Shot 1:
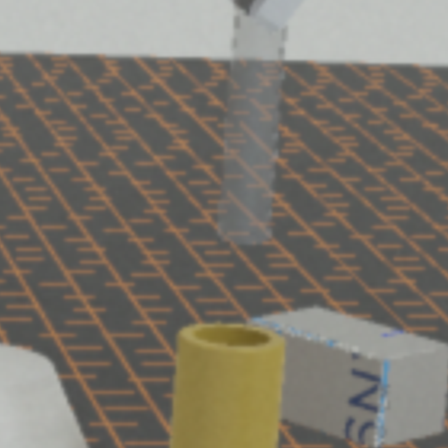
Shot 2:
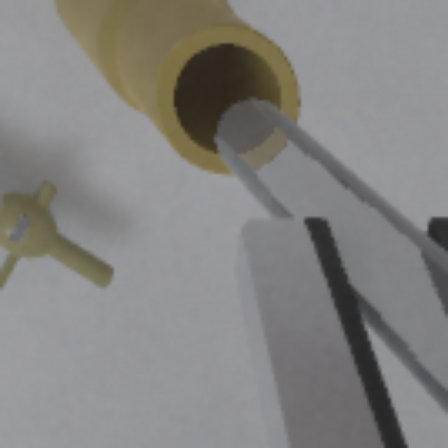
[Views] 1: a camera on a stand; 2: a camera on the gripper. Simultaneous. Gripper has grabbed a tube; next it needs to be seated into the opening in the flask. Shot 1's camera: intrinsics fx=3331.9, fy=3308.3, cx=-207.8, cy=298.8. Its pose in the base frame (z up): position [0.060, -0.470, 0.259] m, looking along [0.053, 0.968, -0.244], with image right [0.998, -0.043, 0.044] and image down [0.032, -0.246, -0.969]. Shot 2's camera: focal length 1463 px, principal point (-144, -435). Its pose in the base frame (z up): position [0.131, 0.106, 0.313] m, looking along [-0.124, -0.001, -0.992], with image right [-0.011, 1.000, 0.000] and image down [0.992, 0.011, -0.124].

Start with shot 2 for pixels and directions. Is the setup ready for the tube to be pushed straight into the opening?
Yes. It's lined up and straight, so slide it straight in.
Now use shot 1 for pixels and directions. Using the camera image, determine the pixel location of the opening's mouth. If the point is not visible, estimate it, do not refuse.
(232, 336)
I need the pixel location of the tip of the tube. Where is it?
(243, 238)
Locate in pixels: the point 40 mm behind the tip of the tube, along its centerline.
(259, 37)
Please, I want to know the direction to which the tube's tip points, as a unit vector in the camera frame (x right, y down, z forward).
[-0.04, 0.97, 0.24]
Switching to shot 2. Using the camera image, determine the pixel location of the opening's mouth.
(227, 99)
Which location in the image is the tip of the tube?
(254, 139)
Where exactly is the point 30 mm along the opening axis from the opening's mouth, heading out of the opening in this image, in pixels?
(289, 157)
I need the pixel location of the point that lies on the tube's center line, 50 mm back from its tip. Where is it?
(395, 277)
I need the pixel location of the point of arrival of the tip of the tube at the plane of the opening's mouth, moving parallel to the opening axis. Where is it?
(216, 101)
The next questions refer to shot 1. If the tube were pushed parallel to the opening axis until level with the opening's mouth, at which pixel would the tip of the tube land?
(235, 338)
